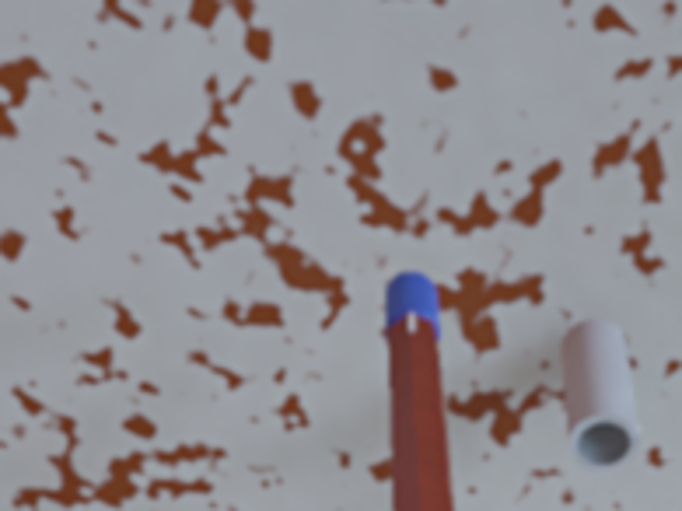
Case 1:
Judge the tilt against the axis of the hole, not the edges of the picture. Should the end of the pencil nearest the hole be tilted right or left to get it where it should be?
right

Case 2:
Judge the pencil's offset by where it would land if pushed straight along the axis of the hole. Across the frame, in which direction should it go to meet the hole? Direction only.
right

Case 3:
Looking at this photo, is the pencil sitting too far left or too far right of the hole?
It's sitting too far left.

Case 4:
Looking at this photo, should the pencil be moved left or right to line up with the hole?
It should be moved right.

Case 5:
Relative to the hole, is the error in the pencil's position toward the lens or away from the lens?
Toward the lens

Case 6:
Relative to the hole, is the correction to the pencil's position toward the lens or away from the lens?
Away from the lens

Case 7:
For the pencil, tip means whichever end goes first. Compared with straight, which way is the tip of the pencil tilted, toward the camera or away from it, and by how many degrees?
Away from the camera, 6.4°

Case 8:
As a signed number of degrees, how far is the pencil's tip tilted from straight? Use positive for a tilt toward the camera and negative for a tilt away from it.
-6.4°

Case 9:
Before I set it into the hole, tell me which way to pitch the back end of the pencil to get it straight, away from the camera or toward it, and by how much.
Away from the camera by 6.4°
